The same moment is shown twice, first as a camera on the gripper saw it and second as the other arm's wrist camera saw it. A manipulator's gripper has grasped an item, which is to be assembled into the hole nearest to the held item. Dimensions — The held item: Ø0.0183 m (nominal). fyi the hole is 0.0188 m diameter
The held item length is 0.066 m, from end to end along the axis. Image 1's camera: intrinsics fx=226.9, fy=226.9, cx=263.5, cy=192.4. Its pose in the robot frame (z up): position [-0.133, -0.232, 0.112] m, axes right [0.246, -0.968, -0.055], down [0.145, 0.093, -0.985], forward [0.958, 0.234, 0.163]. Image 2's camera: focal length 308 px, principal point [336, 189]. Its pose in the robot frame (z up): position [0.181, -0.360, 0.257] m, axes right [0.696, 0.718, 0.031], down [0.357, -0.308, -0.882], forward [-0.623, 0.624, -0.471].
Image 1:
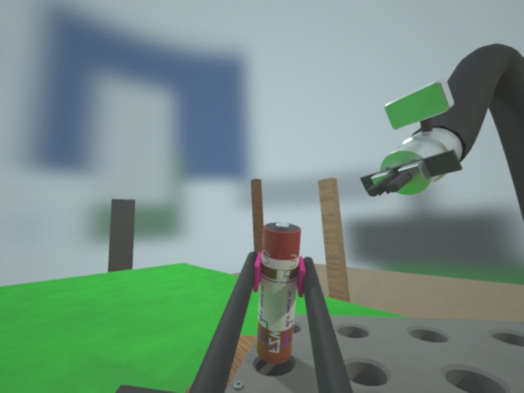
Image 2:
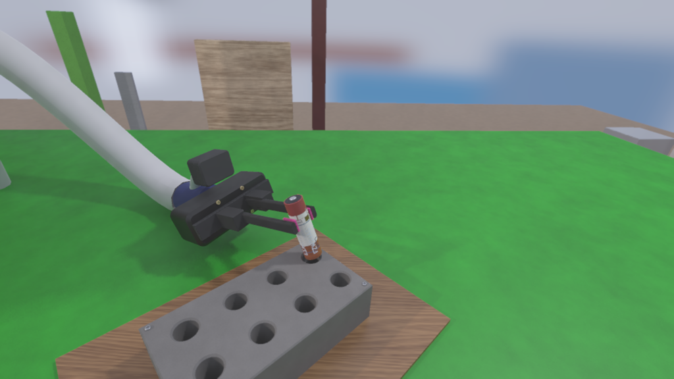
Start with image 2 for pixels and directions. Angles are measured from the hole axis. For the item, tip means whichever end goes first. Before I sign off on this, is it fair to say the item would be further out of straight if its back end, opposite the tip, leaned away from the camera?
Yes
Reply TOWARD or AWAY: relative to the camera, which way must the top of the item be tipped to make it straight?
TOWARD
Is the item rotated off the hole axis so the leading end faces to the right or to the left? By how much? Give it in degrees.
16.7° right
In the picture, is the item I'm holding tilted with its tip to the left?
No
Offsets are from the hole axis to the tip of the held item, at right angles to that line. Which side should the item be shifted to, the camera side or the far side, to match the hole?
The far side, 1.9 mm.
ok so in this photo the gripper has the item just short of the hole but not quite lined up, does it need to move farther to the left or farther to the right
farther to the left
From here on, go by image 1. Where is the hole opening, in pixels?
[274, 362]
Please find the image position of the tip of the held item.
[273, 349]
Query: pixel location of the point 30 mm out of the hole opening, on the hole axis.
[270, 299]
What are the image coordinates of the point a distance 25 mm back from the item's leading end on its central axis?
[277, 304]
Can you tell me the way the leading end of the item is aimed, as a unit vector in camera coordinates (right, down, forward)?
[-0.06, 0.99, 0.11]
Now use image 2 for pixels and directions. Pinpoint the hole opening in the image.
[311, 256]
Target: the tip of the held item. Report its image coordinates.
[313, 254]
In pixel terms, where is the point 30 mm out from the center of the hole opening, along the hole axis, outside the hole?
[311, 232]
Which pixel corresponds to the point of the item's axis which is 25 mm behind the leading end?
[306, 234]
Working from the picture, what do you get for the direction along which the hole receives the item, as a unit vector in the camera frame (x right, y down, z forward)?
[-0.03, 0.88, 0.47]
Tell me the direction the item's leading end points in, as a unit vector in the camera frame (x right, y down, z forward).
[0.26, 0.87, 0.41]
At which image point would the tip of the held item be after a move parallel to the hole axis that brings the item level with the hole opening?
[313, 257]
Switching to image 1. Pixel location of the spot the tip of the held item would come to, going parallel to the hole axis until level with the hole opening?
[274, 359]
